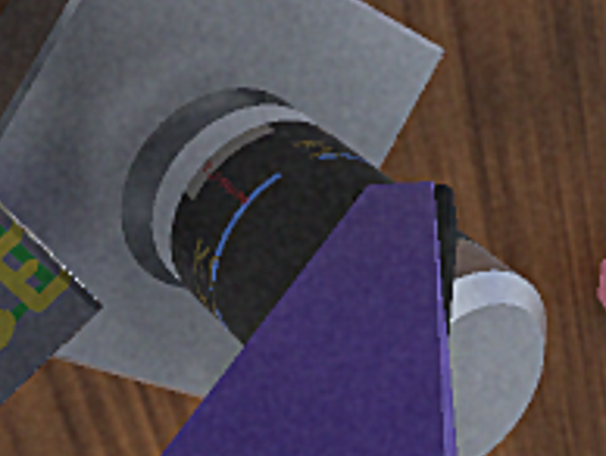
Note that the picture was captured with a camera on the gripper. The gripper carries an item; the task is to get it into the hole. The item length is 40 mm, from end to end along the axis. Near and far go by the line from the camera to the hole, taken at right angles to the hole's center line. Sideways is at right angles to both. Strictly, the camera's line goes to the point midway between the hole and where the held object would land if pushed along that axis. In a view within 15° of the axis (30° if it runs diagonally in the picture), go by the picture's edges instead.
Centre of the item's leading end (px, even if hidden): (236, 189)
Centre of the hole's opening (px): (223, 189)
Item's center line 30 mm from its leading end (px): (403, 334)
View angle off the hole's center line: 37 deg
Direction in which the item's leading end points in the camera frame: [-0.64, -0.36, 0.68]
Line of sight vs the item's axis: 41 deg
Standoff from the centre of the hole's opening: 0.0032 m
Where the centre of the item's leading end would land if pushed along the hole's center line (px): (221, 178)
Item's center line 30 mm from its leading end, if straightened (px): (400, 315)
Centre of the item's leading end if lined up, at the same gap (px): (237, 201)

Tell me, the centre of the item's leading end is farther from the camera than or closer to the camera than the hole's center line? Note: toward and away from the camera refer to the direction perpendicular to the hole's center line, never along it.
Closer

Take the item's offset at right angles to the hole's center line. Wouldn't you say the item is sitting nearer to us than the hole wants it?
Yes

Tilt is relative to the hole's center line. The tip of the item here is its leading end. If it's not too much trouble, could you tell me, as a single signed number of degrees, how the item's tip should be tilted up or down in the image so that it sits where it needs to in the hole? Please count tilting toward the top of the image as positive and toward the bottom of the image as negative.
-2°

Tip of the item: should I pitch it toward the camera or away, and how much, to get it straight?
Away, 4°
